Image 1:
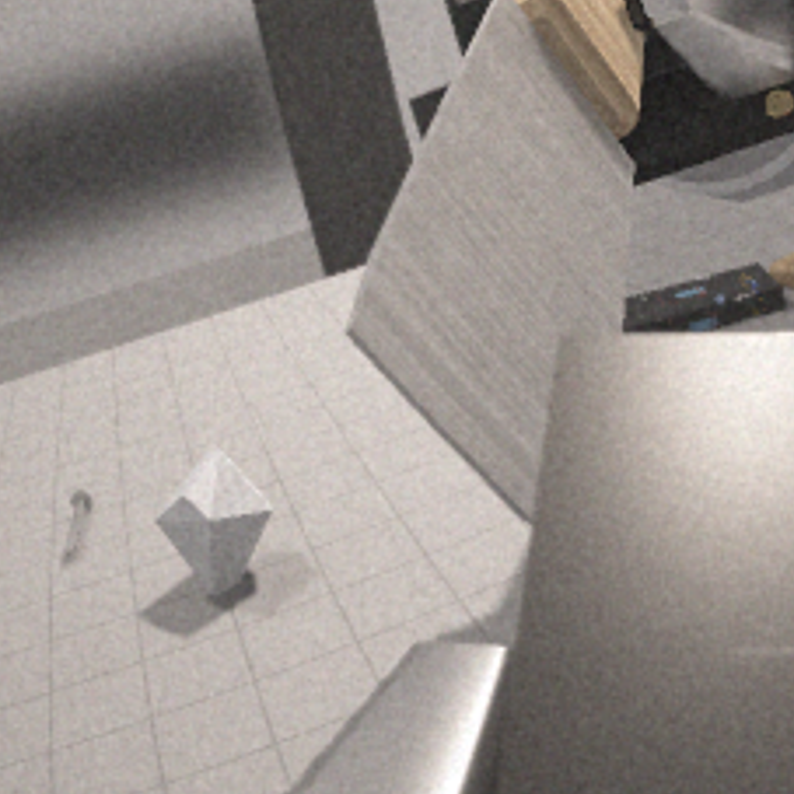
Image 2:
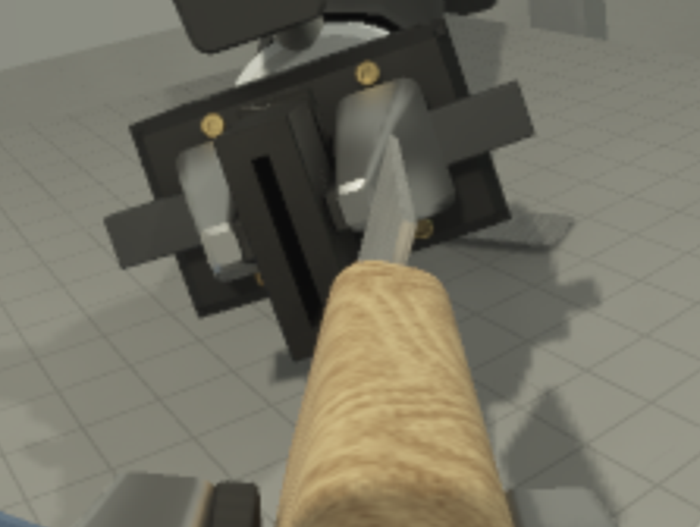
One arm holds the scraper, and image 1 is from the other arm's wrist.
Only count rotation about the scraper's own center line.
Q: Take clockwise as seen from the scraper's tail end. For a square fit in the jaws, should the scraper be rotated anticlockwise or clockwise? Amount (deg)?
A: Anticlockwise, 12°
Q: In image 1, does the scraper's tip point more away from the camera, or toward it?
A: Toward
